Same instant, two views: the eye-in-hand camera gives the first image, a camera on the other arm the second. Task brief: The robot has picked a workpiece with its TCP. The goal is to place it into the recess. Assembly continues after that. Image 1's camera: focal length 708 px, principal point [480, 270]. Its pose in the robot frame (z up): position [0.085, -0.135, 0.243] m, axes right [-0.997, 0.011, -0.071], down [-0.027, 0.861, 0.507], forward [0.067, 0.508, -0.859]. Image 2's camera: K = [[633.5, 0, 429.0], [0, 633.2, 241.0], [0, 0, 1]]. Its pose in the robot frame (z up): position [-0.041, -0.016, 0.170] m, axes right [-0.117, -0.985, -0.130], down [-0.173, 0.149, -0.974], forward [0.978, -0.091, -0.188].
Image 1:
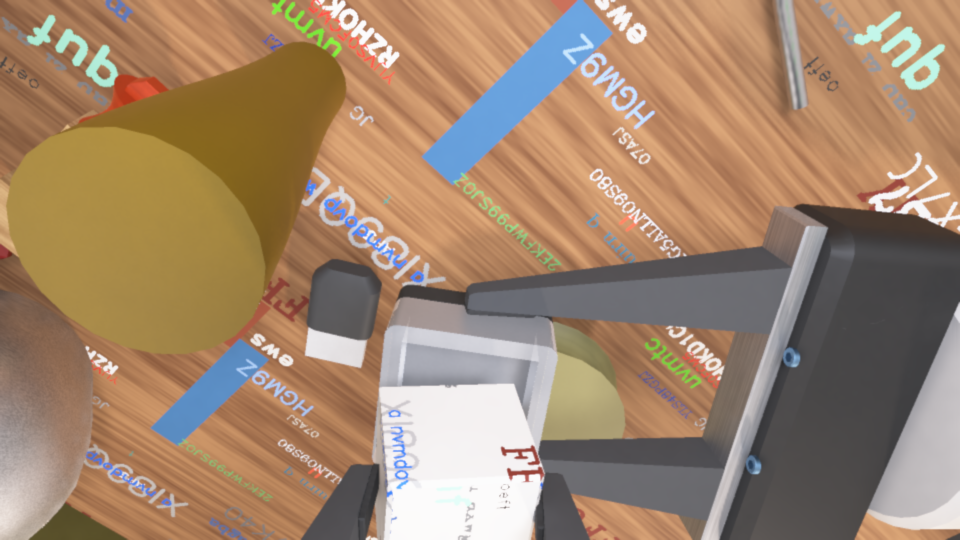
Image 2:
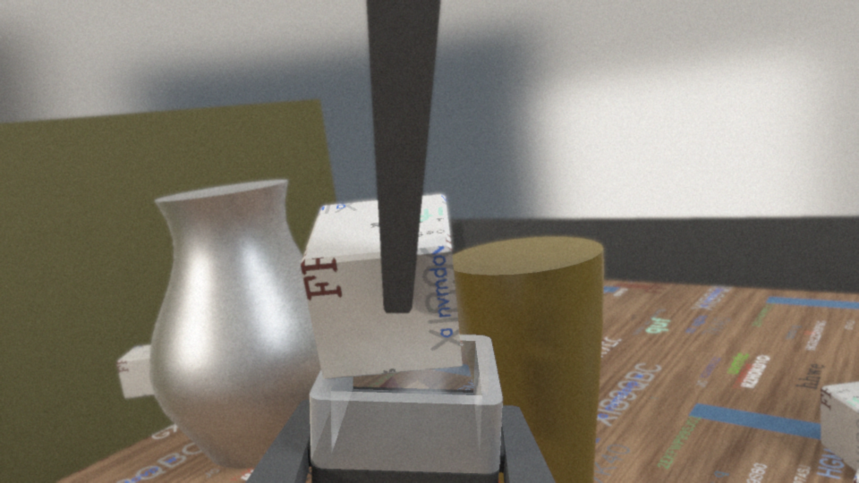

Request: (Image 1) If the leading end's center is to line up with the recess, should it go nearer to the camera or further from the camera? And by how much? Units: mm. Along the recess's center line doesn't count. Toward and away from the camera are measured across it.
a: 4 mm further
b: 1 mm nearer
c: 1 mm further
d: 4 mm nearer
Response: d

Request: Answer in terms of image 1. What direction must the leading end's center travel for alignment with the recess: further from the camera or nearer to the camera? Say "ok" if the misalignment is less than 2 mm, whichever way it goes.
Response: nearer

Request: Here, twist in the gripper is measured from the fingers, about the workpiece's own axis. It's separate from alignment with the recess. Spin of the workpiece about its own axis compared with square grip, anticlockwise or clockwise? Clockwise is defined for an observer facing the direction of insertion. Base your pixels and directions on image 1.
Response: clockwise

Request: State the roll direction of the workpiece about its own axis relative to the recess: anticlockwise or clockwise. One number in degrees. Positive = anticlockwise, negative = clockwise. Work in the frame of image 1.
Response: 2.2

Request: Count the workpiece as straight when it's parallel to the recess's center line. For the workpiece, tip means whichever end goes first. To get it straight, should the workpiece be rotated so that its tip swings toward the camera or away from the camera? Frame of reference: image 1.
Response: Away from the camera

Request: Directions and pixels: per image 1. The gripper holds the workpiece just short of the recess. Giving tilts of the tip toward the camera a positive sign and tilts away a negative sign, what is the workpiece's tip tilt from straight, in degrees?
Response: +6.7°

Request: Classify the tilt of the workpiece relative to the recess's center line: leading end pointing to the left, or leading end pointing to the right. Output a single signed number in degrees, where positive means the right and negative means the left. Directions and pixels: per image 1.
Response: -13.3

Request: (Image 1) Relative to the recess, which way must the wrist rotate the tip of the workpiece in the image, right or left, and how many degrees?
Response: Right, 13.3 degrees

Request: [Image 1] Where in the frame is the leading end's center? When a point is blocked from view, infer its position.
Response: [441, 433]

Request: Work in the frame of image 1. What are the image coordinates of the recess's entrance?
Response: [461, 409]

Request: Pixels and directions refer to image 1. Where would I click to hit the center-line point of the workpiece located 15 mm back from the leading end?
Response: [450, 482]

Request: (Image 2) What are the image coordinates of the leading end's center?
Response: [395, 336]

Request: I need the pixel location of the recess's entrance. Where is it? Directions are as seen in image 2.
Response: [410, 363]

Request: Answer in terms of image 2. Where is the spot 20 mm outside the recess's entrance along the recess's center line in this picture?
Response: [411, 280]

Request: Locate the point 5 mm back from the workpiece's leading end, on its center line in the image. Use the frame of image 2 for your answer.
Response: [392, 318]

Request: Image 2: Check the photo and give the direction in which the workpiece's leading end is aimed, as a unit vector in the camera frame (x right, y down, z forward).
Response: [0.10, 0.90, 0.42]

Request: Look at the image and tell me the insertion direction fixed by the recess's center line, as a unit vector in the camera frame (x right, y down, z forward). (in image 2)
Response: [-0.02, 0.98, 0.21]

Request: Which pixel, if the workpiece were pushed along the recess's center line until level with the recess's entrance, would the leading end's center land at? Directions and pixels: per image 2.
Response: [394, 356]

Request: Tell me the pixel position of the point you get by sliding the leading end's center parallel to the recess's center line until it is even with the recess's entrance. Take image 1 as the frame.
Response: [443, 421]

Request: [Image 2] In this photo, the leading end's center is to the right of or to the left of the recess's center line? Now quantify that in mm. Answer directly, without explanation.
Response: left, 4 mm
